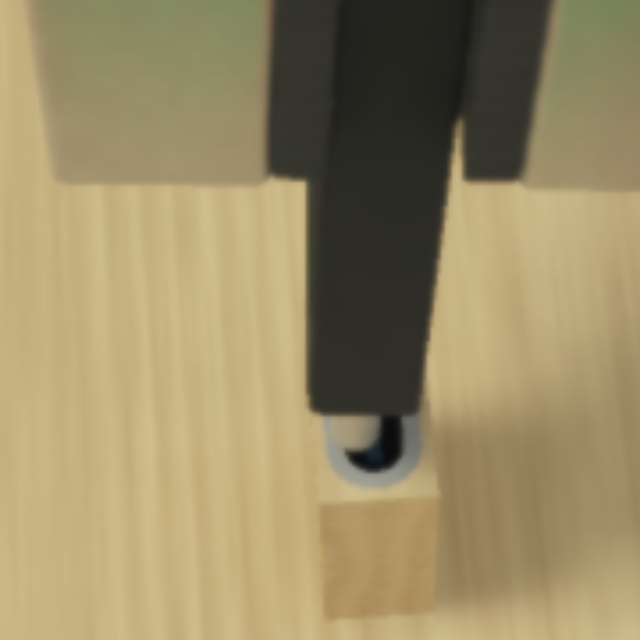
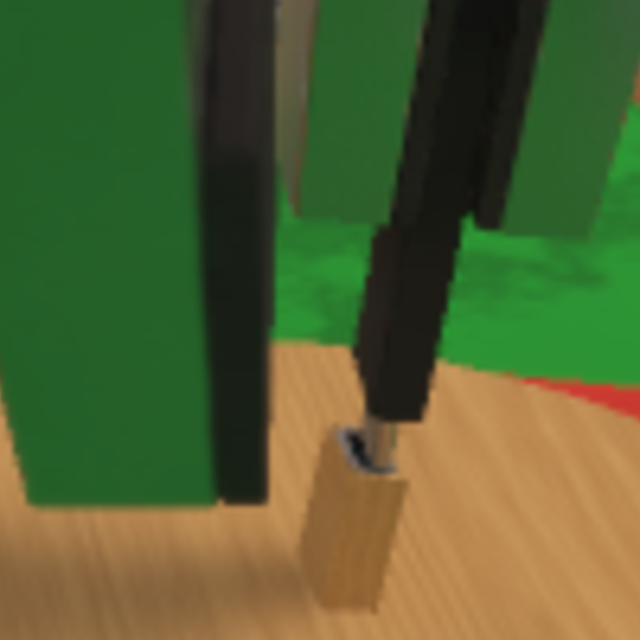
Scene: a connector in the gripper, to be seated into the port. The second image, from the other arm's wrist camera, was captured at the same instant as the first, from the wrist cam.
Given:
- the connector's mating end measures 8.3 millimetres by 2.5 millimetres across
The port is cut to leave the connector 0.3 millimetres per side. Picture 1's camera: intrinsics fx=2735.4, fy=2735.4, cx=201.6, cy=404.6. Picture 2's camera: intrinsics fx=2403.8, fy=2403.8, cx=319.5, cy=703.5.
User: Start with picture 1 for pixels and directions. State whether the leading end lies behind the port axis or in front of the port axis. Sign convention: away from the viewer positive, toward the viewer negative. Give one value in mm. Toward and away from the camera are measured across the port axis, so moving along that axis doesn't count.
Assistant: 0.4
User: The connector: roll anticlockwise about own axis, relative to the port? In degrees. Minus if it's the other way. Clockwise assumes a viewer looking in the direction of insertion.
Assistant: -3
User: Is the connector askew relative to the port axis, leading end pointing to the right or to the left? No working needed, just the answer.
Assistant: left
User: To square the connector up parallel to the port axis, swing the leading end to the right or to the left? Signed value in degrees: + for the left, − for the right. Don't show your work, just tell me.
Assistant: -3
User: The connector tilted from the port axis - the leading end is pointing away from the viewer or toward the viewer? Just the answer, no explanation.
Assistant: toward
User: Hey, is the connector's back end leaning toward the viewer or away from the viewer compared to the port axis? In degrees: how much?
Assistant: 6° away
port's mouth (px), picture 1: [369, 396]
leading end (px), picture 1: [353, 385]
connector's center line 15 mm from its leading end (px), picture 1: [369, 213]
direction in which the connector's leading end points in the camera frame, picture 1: [0.00, 0.54, 0.84]
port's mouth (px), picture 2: [366, 451]
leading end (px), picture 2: [375, 448]
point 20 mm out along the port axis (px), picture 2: [407, 269]
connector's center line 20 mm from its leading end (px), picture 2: [408, 274]
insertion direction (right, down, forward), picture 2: [-0.19, 0.84, 0.51]
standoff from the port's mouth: 0.5 mm
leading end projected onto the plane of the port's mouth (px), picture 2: [374, 453]
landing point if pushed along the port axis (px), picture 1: [354, 389]
